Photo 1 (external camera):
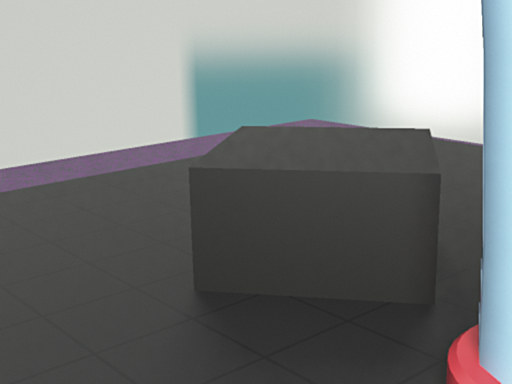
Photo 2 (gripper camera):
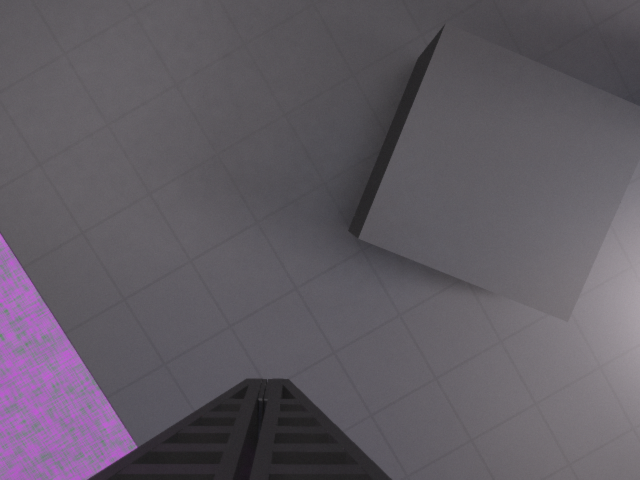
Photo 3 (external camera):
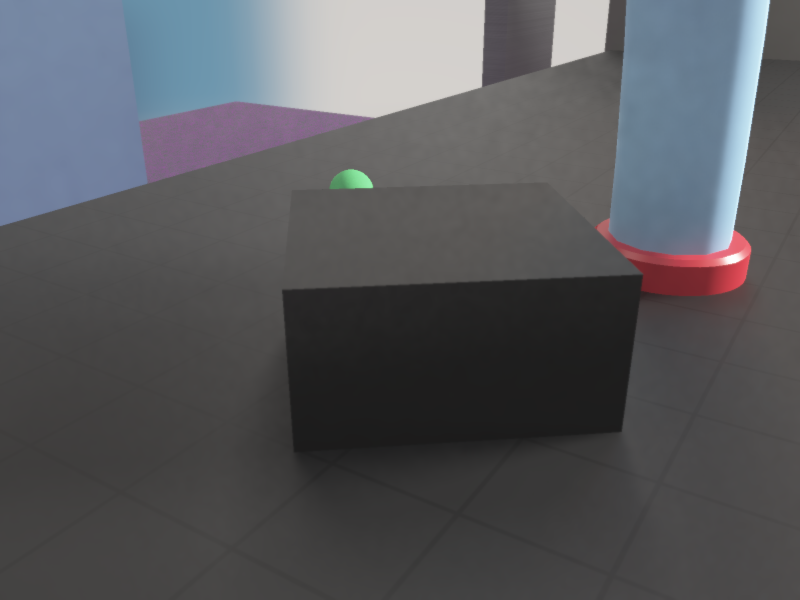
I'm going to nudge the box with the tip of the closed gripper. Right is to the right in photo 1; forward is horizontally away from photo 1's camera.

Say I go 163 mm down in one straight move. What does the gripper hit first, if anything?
Nothing
